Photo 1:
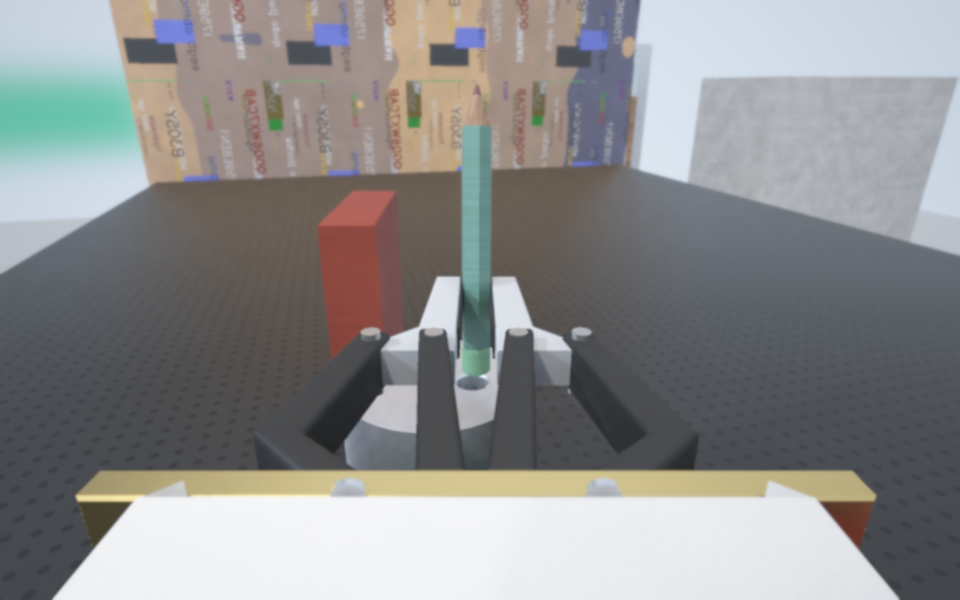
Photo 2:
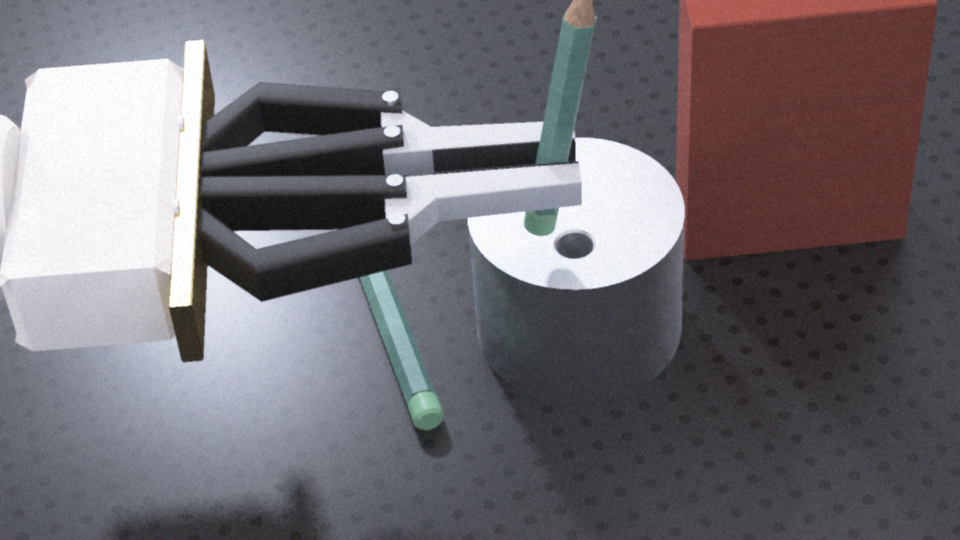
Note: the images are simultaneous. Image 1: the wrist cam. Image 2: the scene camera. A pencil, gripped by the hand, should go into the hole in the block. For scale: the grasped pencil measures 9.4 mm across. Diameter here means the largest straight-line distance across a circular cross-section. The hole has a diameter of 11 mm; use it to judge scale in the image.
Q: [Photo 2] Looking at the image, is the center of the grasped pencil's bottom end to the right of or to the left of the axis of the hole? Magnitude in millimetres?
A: left, 10.2 mm

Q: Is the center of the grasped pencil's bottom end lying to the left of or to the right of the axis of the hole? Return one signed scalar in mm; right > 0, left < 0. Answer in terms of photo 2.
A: -10.2

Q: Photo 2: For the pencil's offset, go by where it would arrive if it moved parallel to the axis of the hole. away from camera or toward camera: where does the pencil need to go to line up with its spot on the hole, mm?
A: away from camera, 1.9 mm

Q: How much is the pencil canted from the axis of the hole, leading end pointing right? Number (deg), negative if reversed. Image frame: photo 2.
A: -10

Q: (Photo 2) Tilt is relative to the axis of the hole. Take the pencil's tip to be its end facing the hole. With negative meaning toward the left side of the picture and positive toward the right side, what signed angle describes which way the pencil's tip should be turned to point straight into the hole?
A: +10°

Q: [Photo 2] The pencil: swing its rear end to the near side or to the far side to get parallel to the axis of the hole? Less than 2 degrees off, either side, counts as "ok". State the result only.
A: ok

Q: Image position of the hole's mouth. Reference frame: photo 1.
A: (472, 381)

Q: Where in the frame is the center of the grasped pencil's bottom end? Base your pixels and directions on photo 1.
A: (475, 372)

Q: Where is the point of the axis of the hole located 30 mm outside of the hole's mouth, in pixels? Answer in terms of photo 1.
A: (472, 301)

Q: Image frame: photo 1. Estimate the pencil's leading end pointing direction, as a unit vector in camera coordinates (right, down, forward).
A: [0.00, 0.98, 0.20]

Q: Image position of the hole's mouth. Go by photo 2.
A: (574, 243)

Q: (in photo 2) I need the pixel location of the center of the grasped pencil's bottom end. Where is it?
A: (538, 227)

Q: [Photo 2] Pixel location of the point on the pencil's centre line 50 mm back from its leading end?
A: (564, 95)

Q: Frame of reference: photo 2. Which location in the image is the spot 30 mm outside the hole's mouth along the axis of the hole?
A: (572, 168)

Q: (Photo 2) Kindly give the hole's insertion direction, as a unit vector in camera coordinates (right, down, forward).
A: [0.06, 0.69, 0.72]

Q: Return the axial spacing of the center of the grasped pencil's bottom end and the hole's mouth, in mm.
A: 9.2 mm

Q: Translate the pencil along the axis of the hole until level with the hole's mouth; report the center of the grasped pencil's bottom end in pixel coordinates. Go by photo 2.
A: (540, 249)

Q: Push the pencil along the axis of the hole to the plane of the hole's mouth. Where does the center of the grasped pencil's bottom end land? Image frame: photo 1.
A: (475, 397)

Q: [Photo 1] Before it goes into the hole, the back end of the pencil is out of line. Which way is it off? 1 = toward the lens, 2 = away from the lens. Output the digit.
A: 2
